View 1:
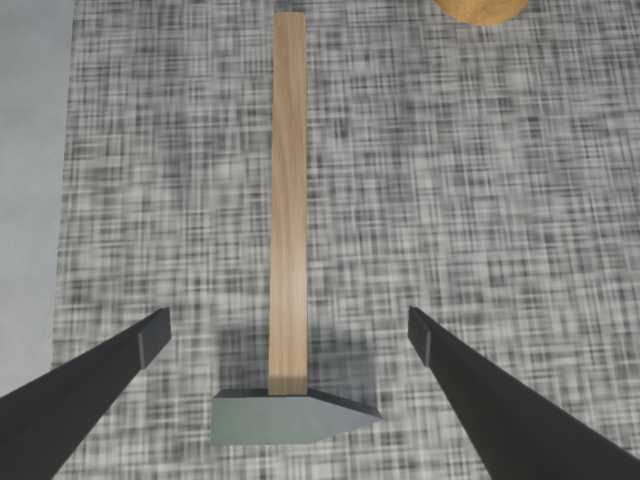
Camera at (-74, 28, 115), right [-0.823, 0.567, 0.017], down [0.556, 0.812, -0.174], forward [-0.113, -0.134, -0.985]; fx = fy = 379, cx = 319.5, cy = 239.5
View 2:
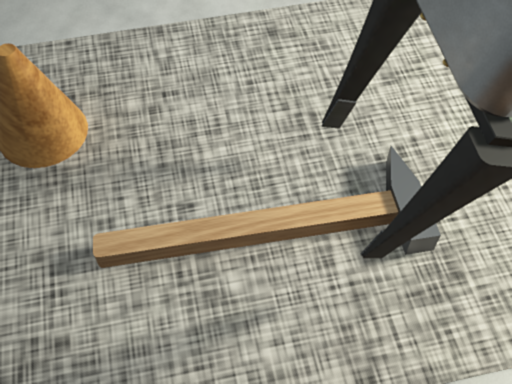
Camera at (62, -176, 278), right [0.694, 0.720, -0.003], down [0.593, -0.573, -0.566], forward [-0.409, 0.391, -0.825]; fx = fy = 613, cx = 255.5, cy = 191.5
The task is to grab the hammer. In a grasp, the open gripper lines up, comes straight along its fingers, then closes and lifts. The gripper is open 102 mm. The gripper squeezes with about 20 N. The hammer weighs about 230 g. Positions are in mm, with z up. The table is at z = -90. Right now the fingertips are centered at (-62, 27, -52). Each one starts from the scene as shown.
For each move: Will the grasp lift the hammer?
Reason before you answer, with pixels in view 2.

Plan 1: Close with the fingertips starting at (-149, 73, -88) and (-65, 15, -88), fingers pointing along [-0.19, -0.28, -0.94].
Open fingertips: (297, 115) and (327, 223)
Their height above the table: 2 mm
Way in: a finger hits the hammer at (347, 212).
Answer: No.

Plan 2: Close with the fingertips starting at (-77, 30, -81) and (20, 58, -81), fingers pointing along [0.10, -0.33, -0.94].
Open fingertips: (329, 195) and (469, 258)
Their height above the table: 9 mm
Way in: clear.
The fingers overlap it by 14 mm from their tips.
Width at the pads: 56 mm
Once gripped, the pads press on it about 15° from head-on.
Weight: about 230 g
Center of mass: (384, 209)
The pads can hold that.
Answer: Yes.

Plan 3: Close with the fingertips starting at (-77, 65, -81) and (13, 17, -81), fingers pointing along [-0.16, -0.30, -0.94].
Open fingertips: (363, 167) and (422, 290)
Their height above the table: 9 mm
Way in: clear.
The fingers overlap it by 14 mm from their tips.
Width at the pads: 46 mm
Once gripped, the pads press on it about 5° from head-on.
Weight: about 230 g
Center of mass: (384, 209)
The pads can hold that.
Answer: Yes.
